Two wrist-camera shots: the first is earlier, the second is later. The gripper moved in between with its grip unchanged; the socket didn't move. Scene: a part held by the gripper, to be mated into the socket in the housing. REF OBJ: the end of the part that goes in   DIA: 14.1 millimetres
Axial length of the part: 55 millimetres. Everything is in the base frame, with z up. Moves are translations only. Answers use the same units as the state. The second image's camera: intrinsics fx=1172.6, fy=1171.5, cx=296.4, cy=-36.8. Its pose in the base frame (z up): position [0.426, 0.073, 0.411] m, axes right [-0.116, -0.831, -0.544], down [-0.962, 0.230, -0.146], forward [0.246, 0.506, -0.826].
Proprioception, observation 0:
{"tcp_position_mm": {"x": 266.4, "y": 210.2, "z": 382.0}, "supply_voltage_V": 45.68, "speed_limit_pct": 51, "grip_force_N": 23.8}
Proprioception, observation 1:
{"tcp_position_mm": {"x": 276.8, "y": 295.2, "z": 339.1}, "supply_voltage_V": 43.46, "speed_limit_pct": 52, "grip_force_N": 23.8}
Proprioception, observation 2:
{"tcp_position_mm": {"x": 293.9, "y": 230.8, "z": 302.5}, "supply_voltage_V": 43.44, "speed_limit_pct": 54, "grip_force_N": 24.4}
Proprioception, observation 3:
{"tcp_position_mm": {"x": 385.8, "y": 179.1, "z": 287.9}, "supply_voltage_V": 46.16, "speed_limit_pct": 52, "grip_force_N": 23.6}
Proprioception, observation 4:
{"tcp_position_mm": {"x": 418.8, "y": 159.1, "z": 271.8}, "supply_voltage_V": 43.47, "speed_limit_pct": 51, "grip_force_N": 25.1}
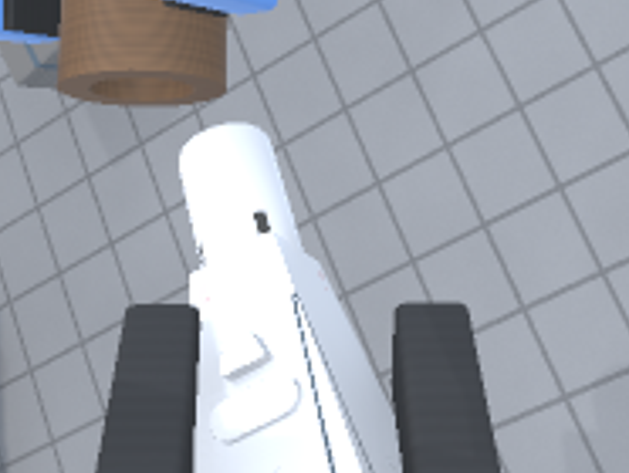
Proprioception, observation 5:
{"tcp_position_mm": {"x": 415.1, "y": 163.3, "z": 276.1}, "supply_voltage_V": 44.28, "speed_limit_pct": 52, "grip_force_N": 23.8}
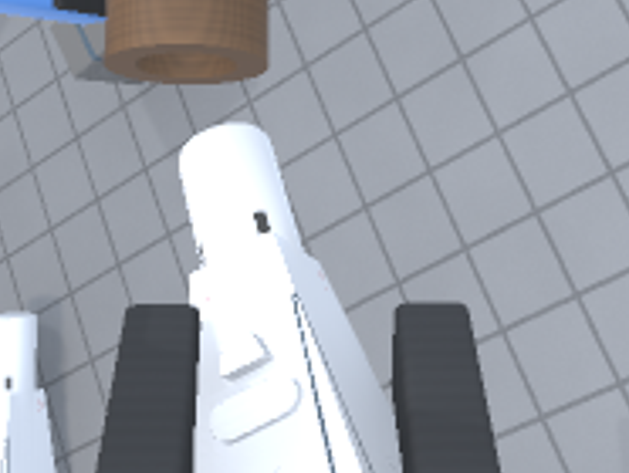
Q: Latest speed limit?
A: 52%
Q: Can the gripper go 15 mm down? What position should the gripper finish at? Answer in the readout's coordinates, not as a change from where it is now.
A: {"x": 415.1, "y": 163.3, "z": 261.1}
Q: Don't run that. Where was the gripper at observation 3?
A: {"x": 385.8, "y": 179.1, "z": 287.9}
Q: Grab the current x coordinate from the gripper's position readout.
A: 415.1
